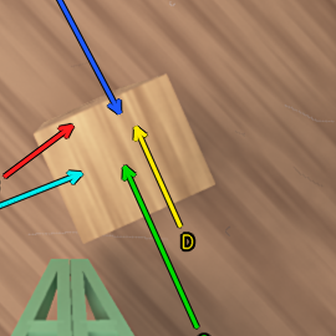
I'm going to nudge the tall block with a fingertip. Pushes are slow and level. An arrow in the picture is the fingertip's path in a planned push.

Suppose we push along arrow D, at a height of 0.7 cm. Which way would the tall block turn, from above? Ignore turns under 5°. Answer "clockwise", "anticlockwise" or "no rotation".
anticlockwise
